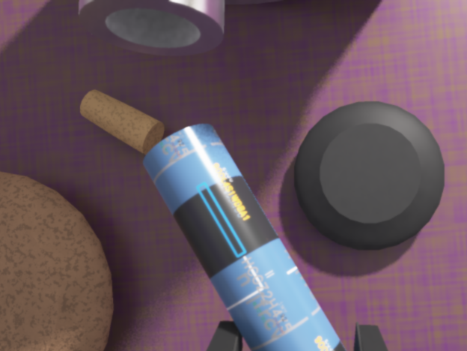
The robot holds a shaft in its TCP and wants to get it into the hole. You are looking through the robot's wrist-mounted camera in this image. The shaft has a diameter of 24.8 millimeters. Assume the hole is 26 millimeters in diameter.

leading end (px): (179, 146)
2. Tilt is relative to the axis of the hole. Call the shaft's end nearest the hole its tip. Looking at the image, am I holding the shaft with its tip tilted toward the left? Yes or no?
Yes
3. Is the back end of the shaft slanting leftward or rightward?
It slants rightward.
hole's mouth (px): (154, 29)
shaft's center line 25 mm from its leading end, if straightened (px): (176, 225)
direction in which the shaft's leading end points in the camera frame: [-0.51, -0.85, 0.08]
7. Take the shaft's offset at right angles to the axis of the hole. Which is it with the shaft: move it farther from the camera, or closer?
Move it closer to the camera, 13 mm.
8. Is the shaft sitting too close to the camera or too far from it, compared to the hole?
Too far
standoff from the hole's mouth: 31 mm
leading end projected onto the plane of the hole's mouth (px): (181, 50)
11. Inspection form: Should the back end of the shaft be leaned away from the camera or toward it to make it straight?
The back end should be leaned 13° away from the camera.
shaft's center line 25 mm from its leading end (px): (218, 214)
